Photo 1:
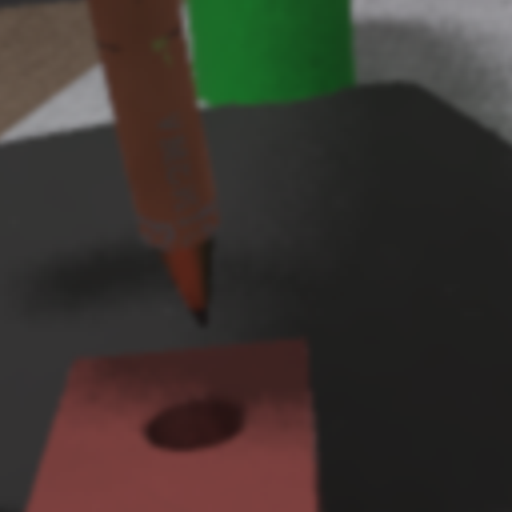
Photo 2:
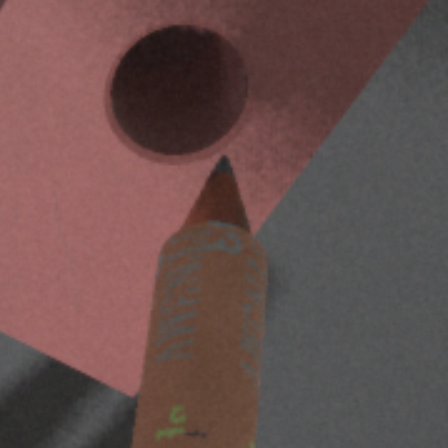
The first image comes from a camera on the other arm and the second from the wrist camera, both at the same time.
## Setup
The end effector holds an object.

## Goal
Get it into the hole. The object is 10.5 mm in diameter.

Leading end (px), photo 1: [203, 326]
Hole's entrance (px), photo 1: [194, 421]
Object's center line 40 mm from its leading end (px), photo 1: [147, 69]
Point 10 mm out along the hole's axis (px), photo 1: [185, 359]
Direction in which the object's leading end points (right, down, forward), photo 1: [0.06, 0.73, 0.68]
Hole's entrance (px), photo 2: [180, 94]
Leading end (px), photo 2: [224, 159]
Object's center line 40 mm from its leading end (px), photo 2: [194, 433]
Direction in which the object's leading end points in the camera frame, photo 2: [0.16, -0.74, 0.65]
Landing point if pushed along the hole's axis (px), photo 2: [209, 100]
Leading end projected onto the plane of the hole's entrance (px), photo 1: [216, 415]
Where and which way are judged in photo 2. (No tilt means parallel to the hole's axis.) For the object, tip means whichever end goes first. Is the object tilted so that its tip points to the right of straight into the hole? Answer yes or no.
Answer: yes
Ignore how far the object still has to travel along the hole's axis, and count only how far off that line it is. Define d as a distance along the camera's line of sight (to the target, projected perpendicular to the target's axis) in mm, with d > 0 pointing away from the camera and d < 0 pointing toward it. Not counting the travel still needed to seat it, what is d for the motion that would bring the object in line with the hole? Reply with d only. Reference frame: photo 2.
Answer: -1.6
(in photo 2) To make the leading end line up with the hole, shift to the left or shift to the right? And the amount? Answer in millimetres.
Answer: Left, 2.8 mm
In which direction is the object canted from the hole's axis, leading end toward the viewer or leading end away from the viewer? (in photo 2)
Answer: Toward
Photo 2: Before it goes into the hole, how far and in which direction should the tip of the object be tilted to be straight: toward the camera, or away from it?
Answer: 7° away from the camera
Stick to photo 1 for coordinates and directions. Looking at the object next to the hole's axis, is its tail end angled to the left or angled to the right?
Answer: Left
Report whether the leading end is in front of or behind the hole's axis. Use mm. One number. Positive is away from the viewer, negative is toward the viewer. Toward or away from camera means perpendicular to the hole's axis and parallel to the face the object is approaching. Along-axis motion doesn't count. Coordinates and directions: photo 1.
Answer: 0.5
